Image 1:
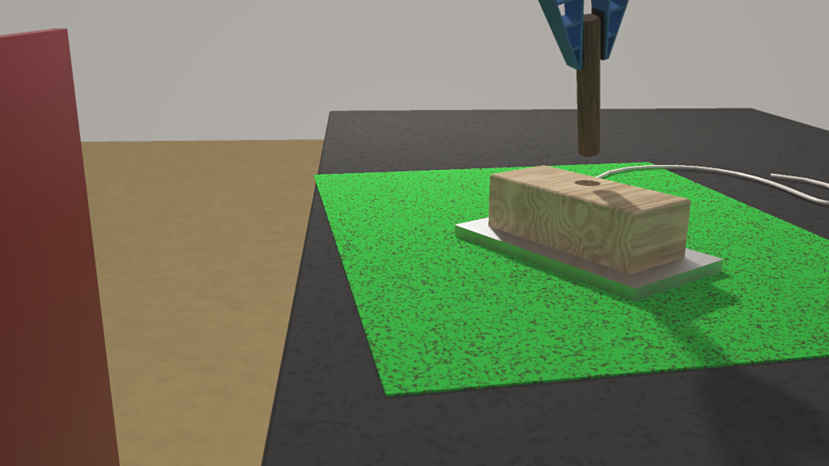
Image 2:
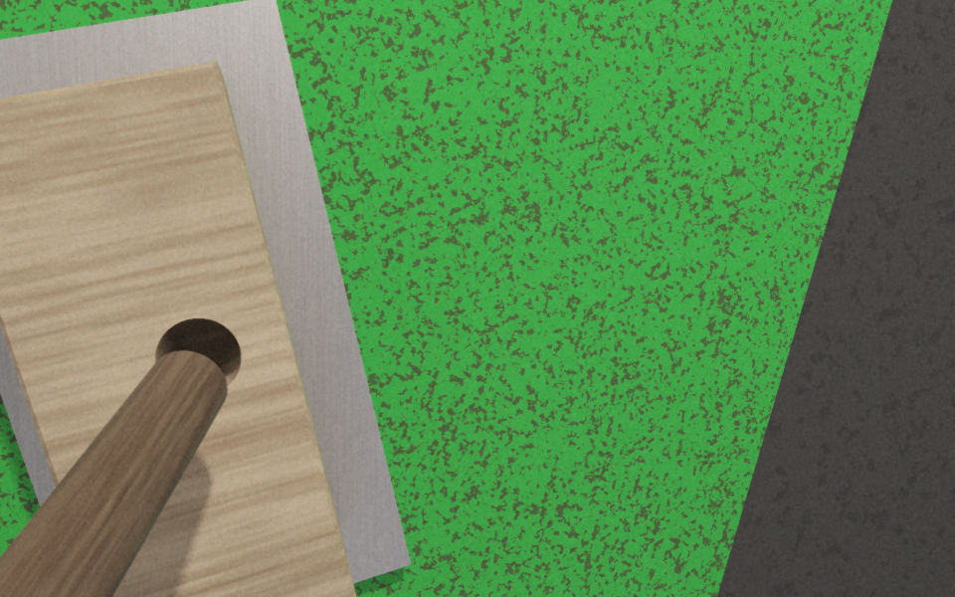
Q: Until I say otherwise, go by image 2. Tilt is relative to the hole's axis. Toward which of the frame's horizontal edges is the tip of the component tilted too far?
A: Toward the top edge
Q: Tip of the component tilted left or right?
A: Right
